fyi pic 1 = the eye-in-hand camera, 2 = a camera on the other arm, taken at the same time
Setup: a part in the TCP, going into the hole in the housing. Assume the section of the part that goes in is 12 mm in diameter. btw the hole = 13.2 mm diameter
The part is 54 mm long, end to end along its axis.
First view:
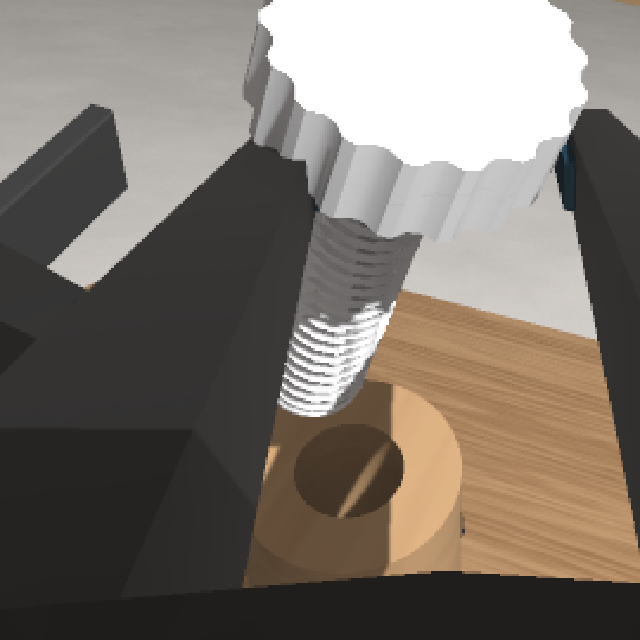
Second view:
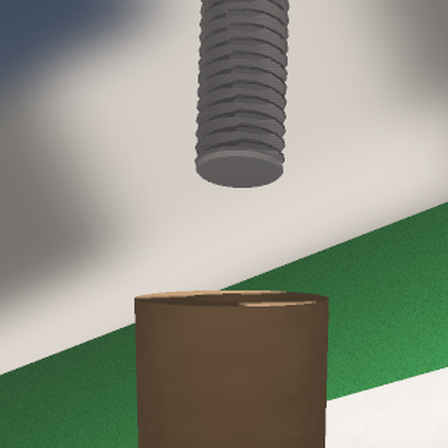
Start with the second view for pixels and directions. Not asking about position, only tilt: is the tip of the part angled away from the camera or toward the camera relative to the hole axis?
toward
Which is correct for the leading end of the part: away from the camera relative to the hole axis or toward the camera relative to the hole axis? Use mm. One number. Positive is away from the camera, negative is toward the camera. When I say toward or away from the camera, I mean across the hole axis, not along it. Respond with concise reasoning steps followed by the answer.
The second view: tip at (239, 172), hole at (231, 297)
The first view: tip at (310, 371), hole at (349, 469)
Let g be the gap along the axis, d the offset away from the second view's camera, and s the offset to the right in the second view
s ≈ 1.0 mm
In the second view it looks 16.2 mm out along the axis: 1.0 g + 0.08 d = 16.2
In the first view it looks -3.6 mm across the axis (right is positive): 0.85 d - 0.53 s = -3.6
Solving: g = 16.5 mm, d = -3.6 mm
Answer: -3.6
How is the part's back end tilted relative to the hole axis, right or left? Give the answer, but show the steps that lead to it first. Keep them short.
Tip at (239, 172)
20 mm back along its center line: (244, 28)
If it were straight, that would be at (239, 7)
The difference has a component of 5.0 px right
At about 7.72 px/mm, that's 5.0 / 7.72 = 0.6 mm
Its back end leans asin(0.6 / 20) = 2° that way, so its tip points left
Answer: right
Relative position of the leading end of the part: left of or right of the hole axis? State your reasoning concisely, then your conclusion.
Tip at (239, 172), hole at (231, 297)
Gap along the axis ≈ 16.5 mm
Pushed straight in, it lands at (239, 299)
Its miss has a component of 7.4 px right
Scale that way ≈ 7.28 px/mm
Offset = 7.4 / 7.28 = 1.0 mm
Answer: right
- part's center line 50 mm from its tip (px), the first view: (417, 69)
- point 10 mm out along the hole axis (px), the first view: (345, 413)
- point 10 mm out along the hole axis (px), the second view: (231, 224)
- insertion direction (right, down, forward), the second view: [0.00, 0.98, 0.20]
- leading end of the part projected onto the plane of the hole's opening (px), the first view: (319, 465)
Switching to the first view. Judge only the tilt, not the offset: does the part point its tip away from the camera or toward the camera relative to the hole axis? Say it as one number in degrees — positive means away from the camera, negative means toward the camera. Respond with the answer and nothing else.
11
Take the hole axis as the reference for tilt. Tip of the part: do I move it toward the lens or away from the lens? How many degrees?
Toward the lens, 11°
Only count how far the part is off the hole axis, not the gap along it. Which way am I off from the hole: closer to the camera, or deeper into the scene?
Deeper into the scene.
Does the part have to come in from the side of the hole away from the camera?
Yes
